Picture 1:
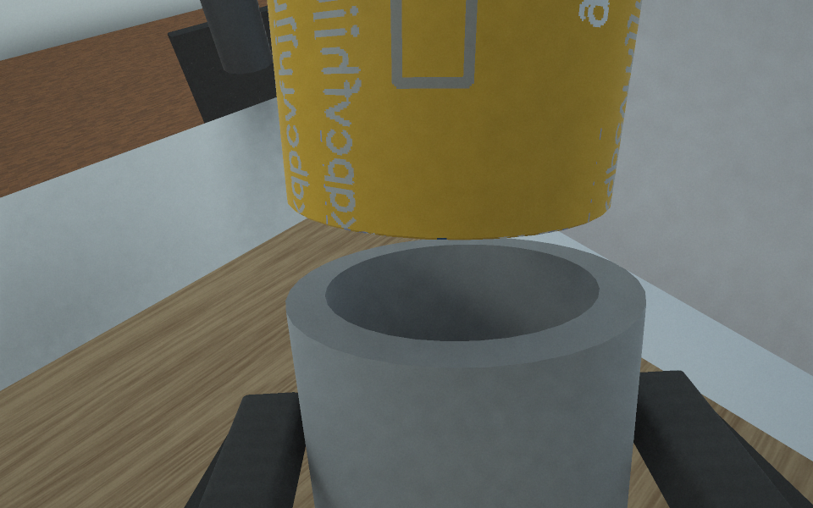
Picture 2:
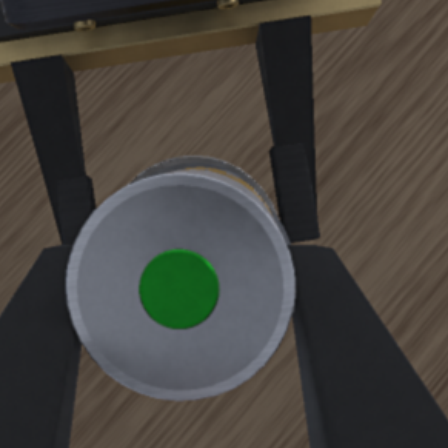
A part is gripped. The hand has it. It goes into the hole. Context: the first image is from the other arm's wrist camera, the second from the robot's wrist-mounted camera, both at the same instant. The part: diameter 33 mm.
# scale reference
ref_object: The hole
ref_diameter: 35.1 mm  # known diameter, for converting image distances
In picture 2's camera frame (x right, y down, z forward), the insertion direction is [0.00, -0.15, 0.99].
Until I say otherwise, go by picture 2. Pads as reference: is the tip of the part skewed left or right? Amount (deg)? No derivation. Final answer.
Right, 4°

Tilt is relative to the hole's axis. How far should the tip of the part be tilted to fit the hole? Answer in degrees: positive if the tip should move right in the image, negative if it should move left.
-4°

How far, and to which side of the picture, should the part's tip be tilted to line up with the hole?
4° to the left

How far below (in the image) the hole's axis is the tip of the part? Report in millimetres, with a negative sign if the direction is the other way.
-8.9

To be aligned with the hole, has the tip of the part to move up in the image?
No

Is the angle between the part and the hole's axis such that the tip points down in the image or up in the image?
Down

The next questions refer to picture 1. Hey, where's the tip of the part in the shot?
(444, 192)

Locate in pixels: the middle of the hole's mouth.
(457, 279)

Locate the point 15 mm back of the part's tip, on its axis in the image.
(448, 39)

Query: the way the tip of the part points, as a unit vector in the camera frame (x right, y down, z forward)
[0.01, 0.94, 0.35]

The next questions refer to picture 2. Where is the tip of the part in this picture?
(199, 245)

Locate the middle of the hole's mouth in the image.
(195, 274)

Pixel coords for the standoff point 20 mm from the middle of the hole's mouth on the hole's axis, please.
(196, 294)

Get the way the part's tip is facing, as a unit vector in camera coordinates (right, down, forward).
[0.06, -0.08, 0.99]

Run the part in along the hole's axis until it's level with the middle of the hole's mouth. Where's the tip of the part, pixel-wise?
(198, 236)

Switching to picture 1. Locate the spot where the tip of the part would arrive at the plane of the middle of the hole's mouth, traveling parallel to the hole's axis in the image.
(449, 306)

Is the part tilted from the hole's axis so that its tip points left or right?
Left

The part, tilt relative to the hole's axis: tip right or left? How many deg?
Left, 3°
